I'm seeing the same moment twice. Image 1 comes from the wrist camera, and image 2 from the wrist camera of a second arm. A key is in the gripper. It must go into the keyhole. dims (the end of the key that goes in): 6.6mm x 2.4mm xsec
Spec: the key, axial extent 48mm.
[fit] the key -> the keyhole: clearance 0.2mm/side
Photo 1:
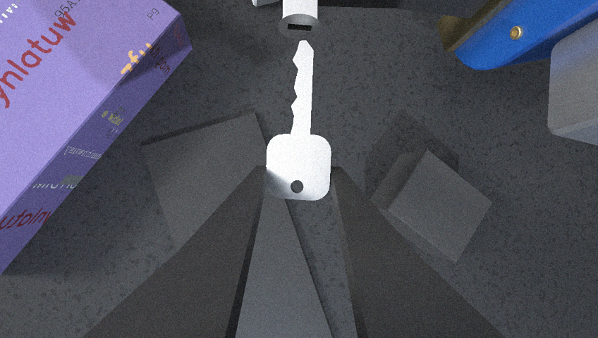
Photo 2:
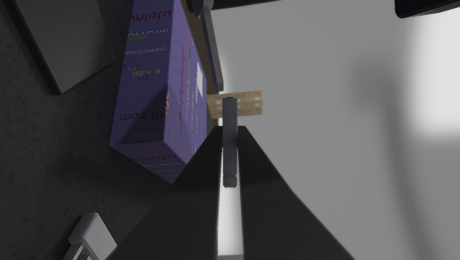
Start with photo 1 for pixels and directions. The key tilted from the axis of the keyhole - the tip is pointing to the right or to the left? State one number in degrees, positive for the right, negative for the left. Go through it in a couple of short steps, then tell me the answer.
Tip at (303, 42)
30 mm back along its center line: (299, 140)
If it were straight, that would be at (302, 137)
The difference has a component of 2.8 px to the left
At about 3.37 px/mm, that's 2.8 / 3.37 = 0.8 mm
Its rear end leans asin(0.8 / 30) = 2° that way, so its tip points to the right
Answer: 2
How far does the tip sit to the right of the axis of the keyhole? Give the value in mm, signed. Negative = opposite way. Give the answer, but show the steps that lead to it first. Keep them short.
Tip at (303, 42), keyhole at (299, 27)
Gap along the axis ≈ 2.3 mm
Pushed straight in, it lands at (303, 35)
Its miss has a component of 4.2 px to the right
Scale that way ≈ 3.35 px/mm
Offset = 4.2 / 3.35 = 1.3 mm
Answer: 1.3
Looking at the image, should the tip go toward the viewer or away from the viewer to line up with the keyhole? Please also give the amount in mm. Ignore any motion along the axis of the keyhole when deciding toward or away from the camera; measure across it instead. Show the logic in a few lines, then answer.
Photo 1: tip at (303, 42), keyhole at (299, 27)
Photo 2: tip at (220, 91), keyhole at (230, 97)
Let g be the gap along the axis, d the offset away from photo 1's camera, and s the offset to the right in photo 1
s ≈ 1.3 mm
In photo 1 it looks 4.1 mm out along the axis: 0.84 g + 0.55 d = 4.1
In photo 2 it looks -3.7 mm across the axis (right is positive): -0.99 d + 0.13 s = -3.7
Solving: g = 2.3 mm, d = 3.9 mm
Answer: 3.9 mm toward
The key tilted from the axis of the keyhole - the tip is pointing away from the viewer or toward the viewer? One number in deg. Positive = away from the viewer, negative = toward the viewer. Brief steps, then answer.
If it were straight, the key would be seen about 59° from end-on
It's seen about 69° from end-on
Its rear end leans 69 - 59 = 10° away from the viewer, so its tip points toward the viewer
Answer: -10
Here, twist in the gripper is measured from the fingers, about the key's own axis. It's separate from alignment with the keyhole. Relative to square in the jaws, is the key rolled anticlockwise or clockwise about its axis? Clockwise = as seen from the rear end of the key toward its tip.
anticlockwise
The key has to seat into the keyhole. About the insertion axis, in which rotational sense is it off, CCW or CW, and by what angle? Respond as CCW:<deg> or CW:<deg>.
CCW:17
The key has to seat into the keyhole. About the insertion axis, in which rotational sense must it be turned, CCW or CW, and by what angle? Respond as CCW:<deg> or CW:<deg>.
CW:17
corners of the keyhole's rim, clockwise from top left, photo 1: (288, 23), (312, 25), (310, 31), (287, 29)
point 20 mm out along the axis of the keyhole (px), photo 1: (298, 92)
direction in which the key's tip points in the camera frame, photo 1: [0.04, -1.00, -0.02]
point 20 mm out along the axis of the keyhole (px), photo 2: (230, 43)
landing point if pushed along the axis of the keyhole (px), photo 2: (220, 97)
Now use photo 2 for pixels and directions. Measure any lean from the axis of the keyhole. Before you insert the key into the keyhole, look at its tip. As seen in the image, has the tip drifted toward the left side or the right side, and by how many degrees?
The right side, 11 degrees
